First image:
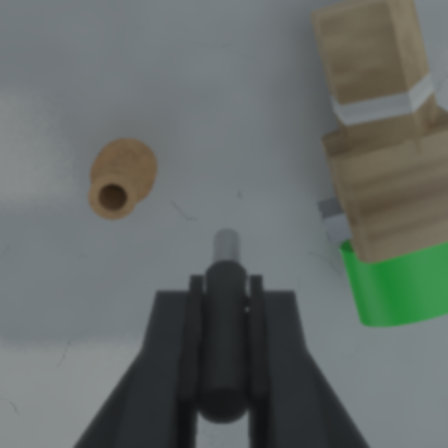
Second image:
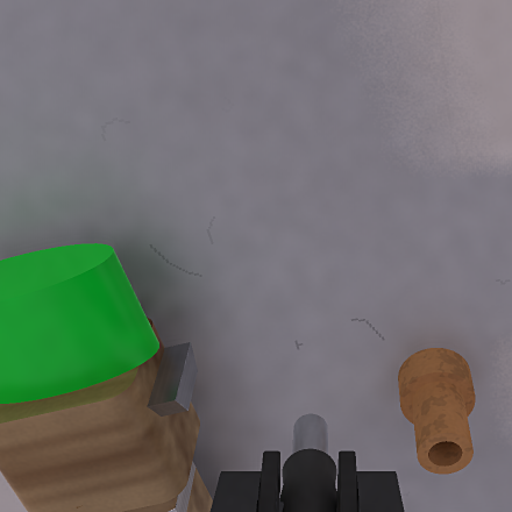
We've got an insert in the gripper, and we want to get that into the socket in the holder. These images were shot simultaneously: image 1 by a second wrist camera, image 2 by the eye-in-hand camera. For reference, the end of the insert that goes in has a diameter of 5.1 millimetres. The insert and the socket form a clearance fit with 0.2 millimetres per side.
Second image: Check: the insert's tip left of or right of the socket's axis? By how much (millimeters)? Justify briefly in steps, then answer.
Tip at [310, 427], socket at [445, 453]
Gap along the axis ≈ 2.4 mm
Pushed straight in, it lands at [311, 416]
Its miss has a component of 131.9 px left
Scale that way ≈ 6.39 px/mm
Offset = 131.9 / 6.39 = 20.6 mm
Answer: 20.6 mm left
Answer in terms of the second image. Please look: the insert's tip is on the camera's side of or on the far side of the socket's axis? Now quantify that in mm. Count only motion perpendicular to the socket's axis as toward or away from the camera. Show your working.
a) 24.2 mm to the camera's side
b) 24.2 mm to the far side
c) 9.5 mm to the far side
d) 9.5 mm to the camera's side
The second image: tip at [310, 427], socket at [445, 453]
The first image: tip at [227, 239], socket at [112, 197]
Let g be the gap along the axis, d the offset away from the second image's camera, and s the offset to the right in the second image
s ≈ -20.6 mm
In the second image it looks -6.4 mm out along the axis: 0.71 g + 0.7 d + 0.07 s = -6.4
In the first image it looks -0.9 mm out along the axis: 0.37 g - 0.81 d + 0.46 s = -0.9
Solving: g = 2.4 mm, d = -9.5 mm
Answer: d
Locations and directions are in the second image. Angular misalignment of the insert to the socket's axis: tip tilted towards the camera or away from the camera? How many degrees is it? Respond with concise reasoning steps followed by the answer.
Tip at [310, 427]
10 mm back along its center line: [309, 466]
If it were straight, that would be at [308, 478]
The difference has a component of 10.3 px towards the camera
At about 5.16 px/mm, that's 10.3 / 5.16 = 2.0 mm
Its rear end leans asin(2.0 / 10) = 12° that way, so its tip points away from the camera
Answer: 12 degrees away
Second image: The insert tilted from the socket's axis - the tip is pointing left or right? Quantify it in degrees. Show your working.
Tip at [310, 427]
10 mm back along its center line: [309, 466]
If it were straight, that would be at [308, 478]
The difference has a component of 2.7 px right
At about 7.16 px/mm, that's 2.7 / 7.16 = 0.4 mm
Its rear end leans asin(0.4 / 10) = 2° that way, so its tip points left
Answer: 2 degrees left
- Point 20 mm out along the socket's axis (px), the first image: [92, 241]
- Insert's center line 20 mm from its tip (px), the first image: [225, 311]
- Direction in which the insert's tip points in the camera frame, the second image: [-0.08, -0.32, 0.95]
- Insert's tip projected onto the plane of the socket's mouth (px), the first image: [226, 233]
